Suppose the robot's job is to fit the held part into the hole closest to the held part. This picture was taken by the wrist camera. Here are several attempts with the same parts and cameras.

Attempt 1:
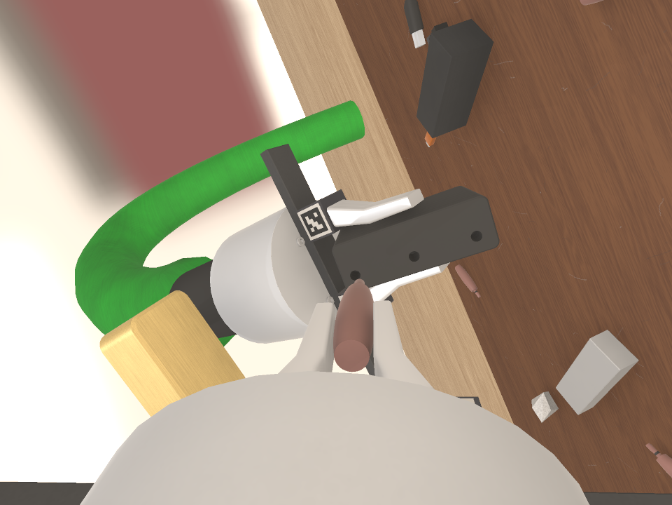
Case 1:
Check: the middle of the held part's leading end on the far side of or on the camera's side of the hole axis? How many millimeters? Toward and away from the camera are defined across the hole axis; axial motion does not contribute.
0 mm

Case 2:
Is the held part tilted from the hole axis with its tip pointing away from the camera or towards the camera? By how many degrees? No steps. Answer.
0.0°

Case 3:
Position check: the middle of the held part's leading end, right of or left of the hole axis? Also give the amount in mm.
Right, 2 mm
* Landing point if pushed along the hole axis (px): (360, 275)
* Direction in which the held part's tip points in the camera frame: [0.09, -0.26, 0.96]

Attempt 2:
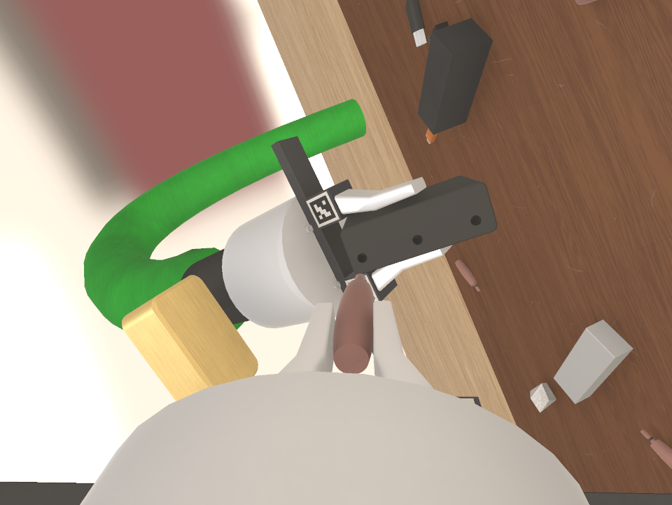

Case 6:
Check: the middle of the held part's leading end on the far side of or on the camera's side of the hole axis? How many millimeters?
Far side, 2 mm

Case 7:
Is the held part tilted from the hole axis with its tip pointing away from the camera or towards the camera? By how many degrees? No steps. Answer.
Towards, 3.4°

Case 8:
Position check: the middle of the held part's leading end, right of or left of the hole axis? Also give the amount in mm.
0 mm
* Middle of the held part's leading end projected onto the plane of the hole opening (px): (362, 261)
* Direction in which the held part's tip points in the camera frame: [0.10, -0.32, 0.94]

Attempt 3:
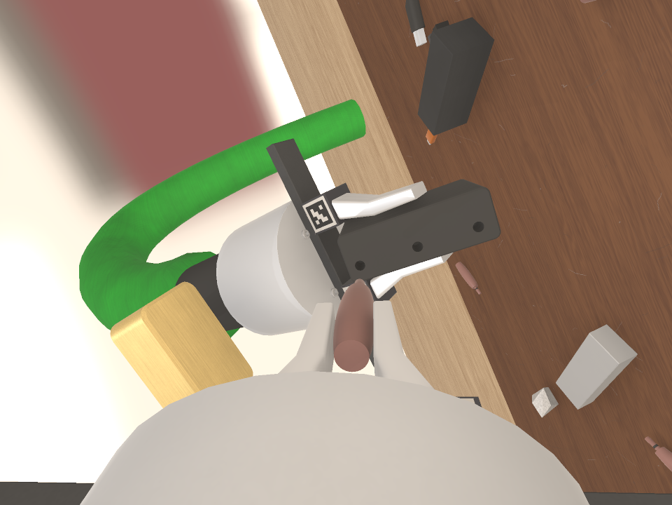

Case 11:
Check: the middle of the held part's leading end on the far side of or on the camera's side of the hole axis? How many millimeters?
Far side, 3 mm

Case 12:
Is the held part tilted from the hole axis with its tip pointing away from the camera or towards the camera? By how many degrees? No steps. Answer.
0.0°

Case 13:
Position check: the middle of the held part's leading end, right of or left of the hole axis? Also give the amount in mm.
Right, 1 mm
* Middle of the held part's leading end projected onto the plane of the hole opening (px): (361, 271)
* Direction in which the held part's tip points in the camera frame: [0.10, -0.26, 0.96]

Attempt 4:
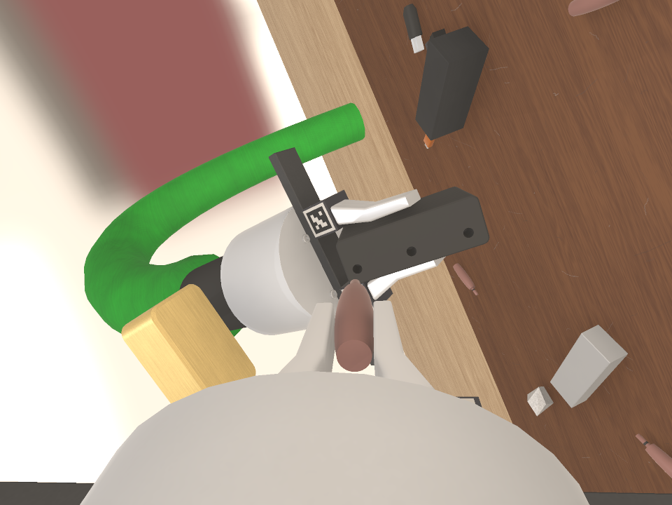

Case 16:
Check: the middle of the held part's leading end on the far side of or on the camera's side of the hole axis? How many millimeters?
Camera's side, 2 mm

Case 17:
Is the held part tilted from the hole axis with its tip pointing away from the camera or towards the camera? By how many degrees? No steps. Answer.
Away, 0.5°
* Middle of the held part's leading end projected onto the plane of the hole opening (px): (357, 265)
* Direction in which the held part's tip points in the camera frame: [0.05, -0.26, 0.97]

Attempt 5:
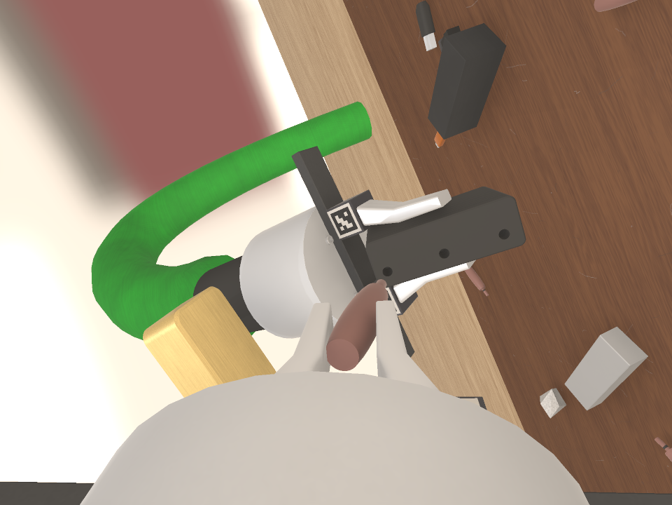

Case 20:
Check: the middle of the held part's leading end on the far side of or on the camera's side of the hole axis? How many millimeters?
Camera's side, 2 mm

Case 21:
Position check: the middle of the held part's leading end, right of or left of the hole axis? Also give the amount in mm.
Left, 3 mm
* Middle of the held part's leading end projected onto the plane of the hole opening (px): (380, 268)
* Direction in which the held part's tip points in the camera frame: [0.29, -0.26, 0.92]

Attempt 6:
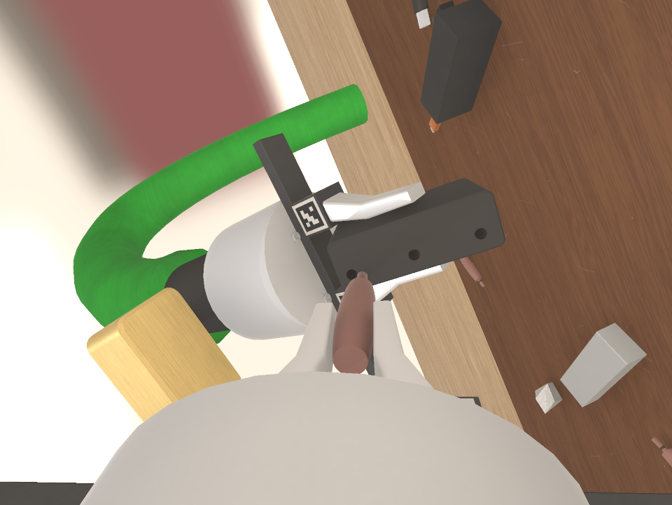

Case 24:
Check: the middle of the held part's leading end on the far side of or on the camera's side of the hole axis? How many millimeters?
Camera's side, 1 mm

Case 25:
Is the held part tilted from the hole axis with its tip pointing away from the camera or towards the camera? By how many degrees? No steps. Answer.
Towards, 2.8°

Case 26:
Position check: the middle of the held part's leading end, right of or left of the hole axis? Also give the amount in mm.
Right, 4 mm
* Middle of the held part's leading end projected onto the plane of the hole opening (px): (362, 274)
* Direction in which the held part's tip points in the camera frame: [0.12, -0.34, 0.93]

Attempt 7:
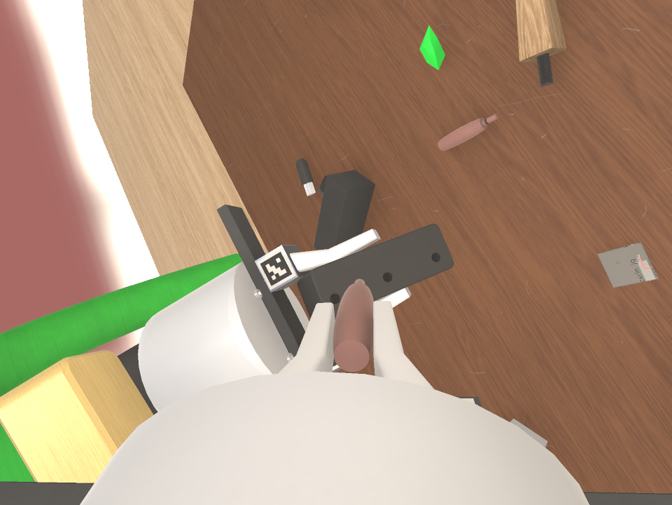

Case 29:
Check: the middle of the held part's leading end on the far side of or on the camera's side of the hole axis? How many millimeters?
Far side, 8 mm

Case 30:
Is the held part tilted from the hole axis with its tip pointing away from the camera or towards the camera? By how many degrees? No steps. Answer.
Away, 26.9°

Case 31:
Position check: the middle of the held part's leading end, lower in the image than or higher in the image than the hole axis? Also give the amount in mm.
Higher, 3 mm
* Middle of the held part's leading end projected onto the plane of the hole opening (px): (351, 286)
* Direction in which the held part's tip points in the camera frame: [0.10, -0.26, 0.96]

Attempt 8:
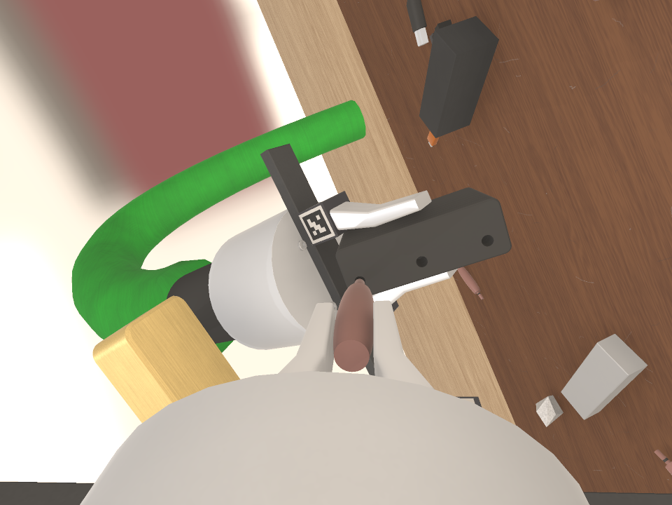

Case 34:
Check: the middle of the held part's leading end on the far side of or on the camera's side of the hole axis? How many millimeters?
0 mm

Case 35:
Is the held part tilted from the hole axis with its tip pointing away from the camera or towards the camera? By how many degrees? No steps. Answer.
0.0°

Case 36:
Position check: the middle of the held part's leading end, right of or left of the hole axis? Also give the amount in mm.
0 mm
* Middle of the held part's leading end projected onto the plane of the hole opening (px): (359, 281)
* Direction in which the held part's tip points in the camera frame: [0.10, -0.26, 0.96]
